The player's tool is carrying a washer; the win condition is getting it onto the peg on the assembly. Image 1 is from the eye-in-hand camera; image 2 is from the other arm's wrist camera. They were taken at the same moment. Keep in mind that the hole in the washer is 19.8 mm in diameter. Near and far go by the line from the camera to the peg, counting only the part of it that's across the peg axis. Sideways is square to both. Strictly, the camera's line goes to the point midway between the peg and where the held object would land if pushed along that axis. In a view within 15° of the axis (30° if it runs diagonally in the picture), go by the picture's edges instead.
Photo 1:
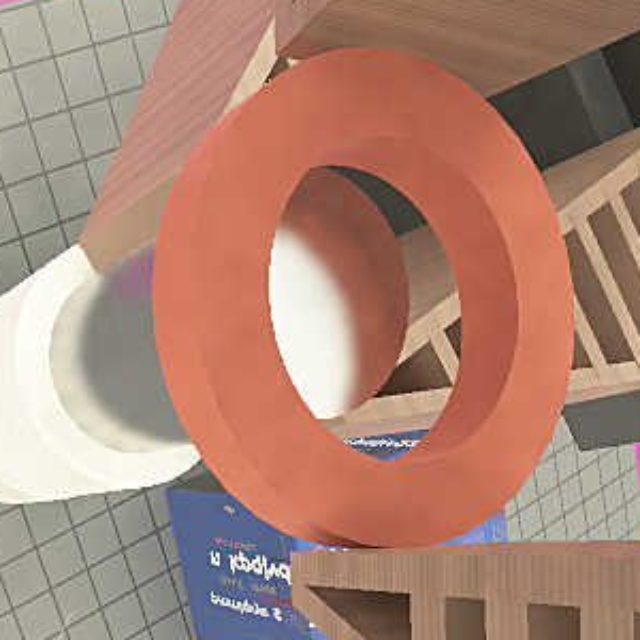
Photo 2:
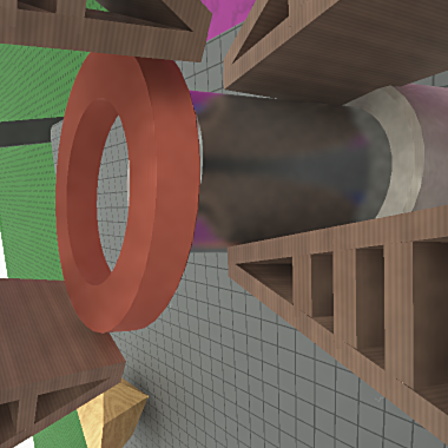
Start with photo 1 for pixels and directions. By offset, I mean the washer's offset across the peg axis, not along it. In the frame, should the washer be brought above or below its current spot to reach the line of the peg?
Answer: Above
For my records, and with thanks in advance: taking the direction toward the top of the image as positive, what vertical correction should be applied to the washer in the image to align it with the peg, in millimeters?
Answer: +2.5 mm
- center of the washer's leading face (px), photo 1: [350, 318]
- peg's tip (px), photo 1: [312, 291]
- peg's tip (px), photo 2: [159, 174]
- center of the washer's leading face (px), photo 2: [127, 196]
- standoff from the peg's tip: 3.3 mm
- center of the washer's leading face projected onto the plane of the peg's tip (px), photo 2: [154, 197]
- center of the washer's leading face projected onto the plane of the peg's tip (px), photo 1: [314, 329]
